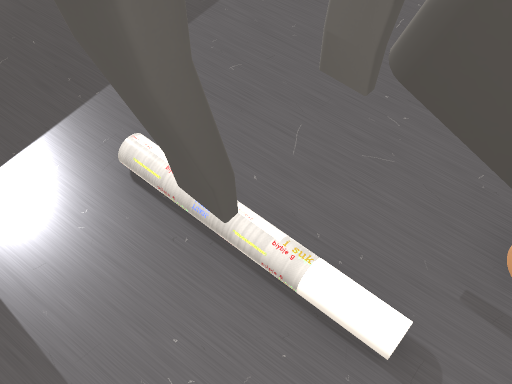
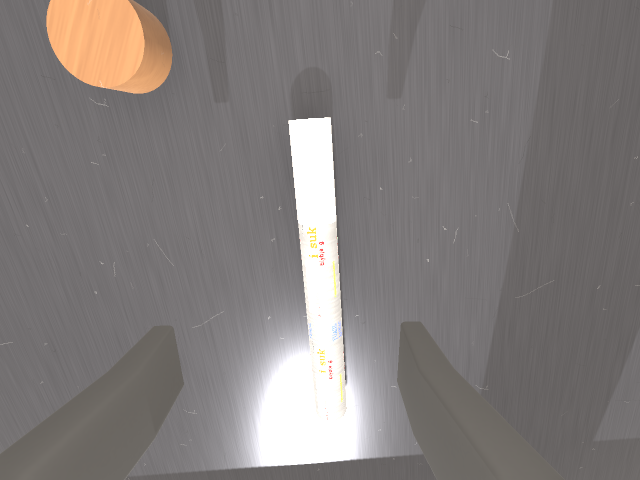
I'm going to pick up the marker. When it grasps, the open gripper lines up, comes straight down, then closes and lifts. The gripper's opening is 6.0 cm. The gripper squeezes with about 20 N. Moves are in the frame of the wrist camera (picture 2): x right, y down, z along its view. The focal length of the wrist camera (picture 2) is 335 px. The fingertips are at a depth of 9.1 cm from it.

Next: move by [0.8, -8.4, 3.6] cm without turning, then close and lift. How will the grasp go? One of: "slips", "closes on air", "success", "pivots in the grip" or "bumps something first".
success

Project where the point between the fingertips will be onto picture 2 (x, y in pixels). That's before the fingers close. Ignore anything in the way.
[317, 103]
